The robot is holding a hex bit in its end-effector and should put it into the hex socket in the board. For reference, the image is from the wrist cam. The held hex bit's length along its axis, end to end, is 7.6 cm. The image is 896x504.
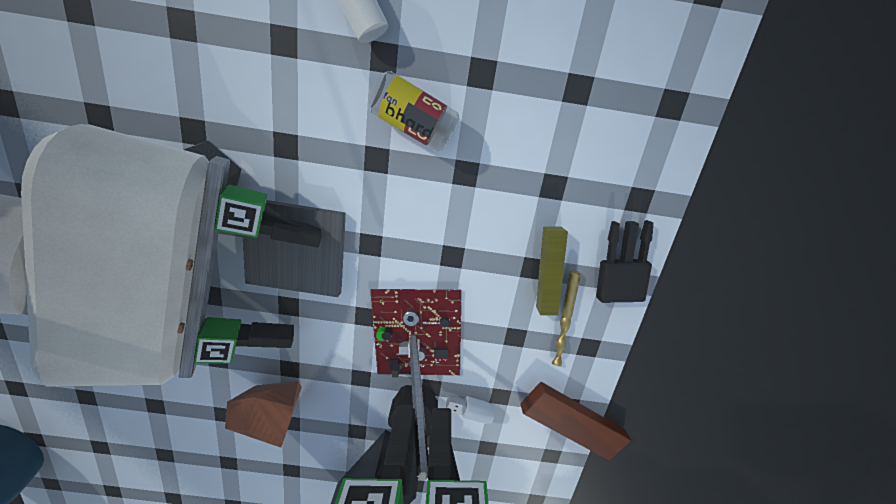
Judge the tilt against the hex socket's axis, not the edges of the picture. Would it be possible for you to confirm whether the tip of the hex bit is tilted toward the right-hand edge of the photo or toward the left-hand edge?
It is tilted toward the left-hand edge.
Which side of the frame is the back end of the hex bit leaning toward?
Right
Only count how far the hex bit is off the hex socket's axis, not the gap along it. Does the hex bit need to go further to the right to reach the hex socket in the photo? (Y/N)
N
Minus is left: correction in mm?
-4 mm
